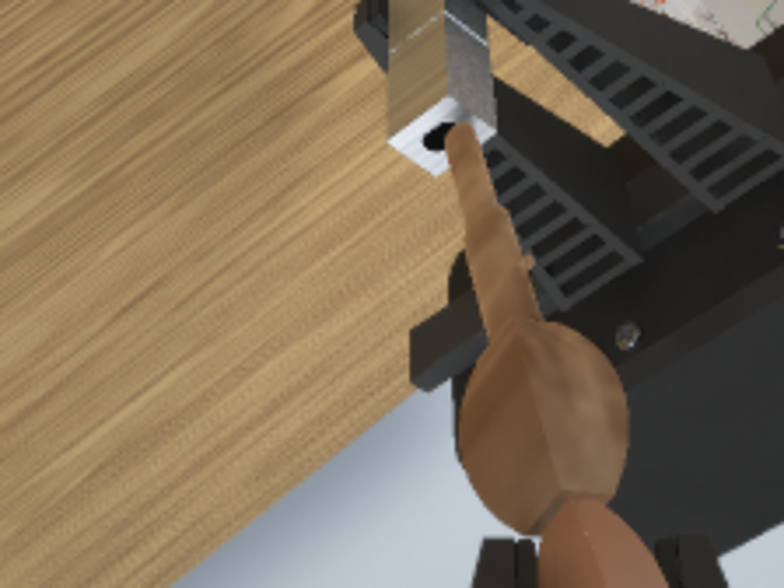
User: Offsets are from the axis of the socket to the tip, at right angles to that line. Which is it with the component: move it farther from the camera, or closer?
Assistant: Move it farther from the camera, 1.9 mm.
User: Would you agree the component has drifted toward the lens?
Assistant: Yes
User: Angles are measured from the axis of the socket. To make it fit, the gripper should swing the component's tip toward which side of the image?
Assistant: Right
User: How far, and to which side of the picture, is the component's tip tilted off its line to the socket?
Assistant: 10° to the left
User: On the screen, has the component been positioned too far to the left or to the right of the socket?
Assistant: It has been positioned too far to the right.
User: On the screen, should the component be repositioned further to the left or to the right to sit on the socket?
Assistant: It should be repositioned further to the left.
